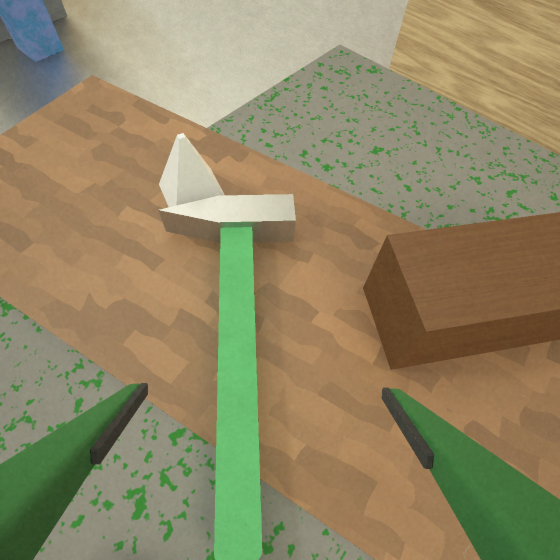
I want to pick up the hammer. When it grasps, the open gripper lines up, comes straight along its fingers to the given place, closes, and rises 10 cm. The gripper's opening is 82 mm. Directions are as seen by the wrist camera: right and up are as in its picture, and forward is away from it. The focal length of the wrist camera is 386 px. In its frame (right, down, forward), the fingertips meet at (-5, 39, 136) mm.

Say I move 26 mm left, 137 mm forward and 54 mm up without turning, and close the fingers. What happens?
It's held firmly, and lifts cleanly.

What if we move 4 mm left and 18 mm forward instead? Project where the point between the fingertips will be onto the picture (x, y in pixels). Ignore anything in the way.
(258, 377)

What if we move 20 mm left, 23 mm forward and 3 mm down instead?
(219, 382)

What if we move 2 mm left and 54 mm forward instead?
(266, 358)
